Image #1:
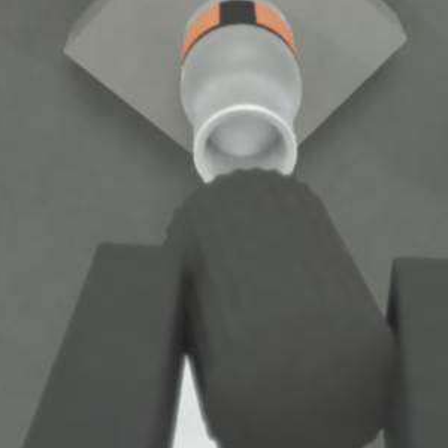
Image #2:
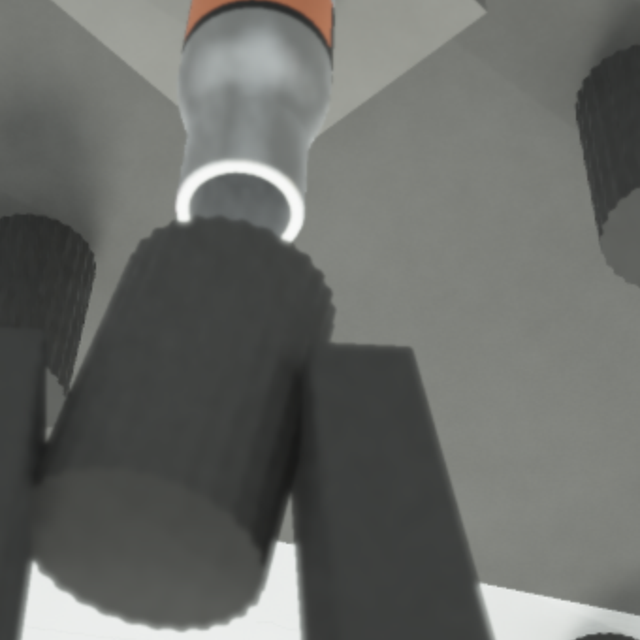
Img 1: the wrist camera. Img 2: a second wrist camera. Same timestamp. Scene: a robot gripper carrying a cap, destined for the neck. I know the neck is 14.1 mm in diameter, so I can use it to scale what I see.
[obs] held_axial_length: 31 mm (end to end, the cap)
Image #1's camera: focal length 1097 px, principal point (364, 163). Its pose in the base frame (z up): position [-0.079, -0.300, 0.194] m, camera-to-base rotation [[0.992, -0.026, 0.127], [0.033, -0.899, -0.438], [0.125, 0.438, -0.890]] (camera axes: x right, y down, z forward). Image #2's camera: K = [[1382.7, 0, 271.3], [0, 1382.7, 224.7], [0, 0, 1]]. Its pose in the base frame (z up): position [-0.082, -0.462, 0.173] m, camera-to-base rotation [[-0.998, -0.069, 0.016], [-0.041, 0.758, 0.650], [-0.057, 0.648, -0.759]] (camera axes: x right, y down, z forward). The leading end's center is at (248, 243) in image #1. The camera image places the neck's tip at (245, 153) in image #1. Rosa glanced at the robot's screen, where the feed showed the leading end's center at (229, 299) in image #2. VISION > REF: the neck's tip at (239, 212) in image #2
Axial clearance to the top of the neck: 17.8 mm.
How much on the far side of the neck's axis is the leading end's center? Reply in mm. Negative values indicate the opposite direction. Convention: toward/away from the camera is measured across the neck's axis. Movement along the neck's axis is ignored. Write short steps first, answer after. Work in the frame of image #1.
Image #1: leading end at (248, 243), neck at (245, 153)
Image #2: leading end at (229, 299), neck at (239, 212)
Let g be the gap along the axis, d the offset away from image #1's camera, and s the offset to the right in image #1
s ≈ -0.4 mm
In image #1 it looks 11.1 mm out along the axis: 0.43 g + 0.9 d = 11.1
In image #2 it looks 8.6 mm out along the axis: 0.65 g - 0.76 d + 0.08 s = 8.6
Solving: g = 17.8 mm, d = 3.8 mm
So: 3.8
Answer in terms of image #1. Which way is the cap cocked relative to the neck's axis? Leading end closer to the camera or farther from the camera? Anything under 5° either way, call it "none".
none
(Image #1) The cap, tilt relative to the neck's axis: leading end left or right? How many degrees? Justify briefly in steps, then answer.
Leading end at (248, 243)
30 mm back along its center line: (304, 389)
If it were straight, that would be at (257, 394)
The difference has a component of 47.5 px right
At about 10.03 px/mm, that's 47.5 / 10.03 = 4.7 mm
Its rear end leans asin(4.7 / 30) = 9° that way, so its leading end points left
So: 9° left
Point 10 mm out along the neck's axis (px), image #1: (247, 187)
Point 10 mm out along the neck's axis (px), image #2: (232, 274)
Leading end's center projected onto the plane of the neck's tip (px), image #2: (242, 184)
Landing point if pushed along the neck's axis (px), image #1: (244, 178)
